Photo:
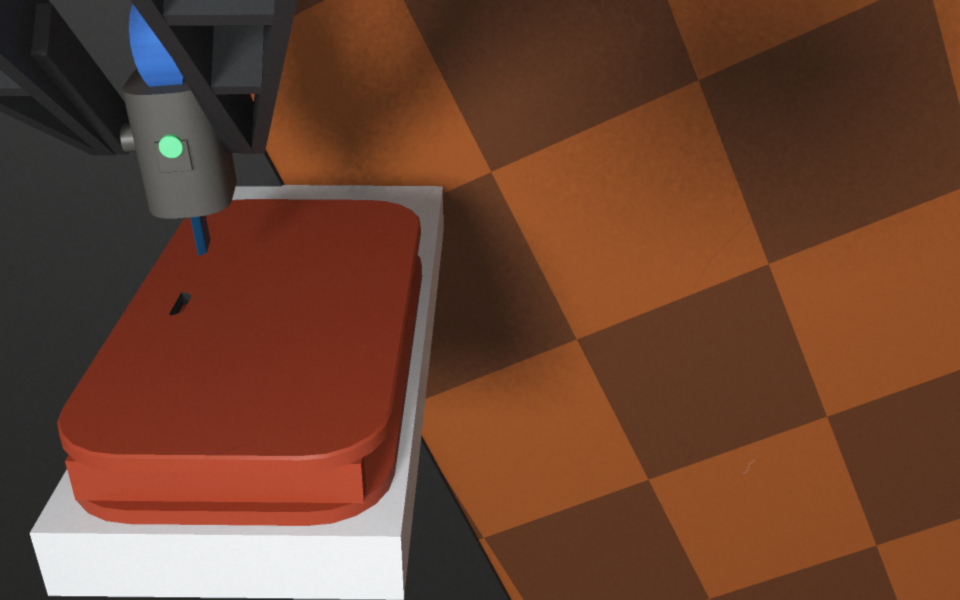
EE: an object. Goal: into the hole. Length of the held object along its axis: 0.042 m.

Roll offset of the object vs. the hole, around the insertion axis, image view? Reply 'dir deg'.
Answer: ccw 7
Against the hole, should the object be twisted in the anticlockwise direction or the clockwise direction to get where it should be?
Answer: clockwise
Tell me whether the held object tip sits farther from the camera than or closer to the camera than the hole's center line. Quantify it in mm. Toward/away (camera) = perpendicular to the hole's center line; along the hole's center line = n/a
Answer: farther, 2.7 mm
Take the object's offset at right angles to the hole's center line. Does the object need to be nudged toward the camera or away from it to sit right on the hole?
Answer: Toward it
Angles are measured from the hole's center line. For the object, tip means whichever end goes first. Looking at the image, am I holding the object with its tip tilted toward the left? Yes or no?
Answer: No
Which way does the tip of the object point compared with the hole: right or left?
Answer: Right
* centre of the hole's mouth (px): [181, 303]
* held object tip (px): [205, 246]
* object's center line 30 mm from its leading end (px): [170, 75]
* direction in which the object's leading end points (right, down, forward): [0.04, 0.87, 0.50]
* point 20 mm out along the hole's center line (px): [163, 196]
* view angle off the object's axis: 65°
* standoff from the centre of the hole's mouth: 8.8 mm
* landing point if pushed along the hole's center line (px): [211, 291]
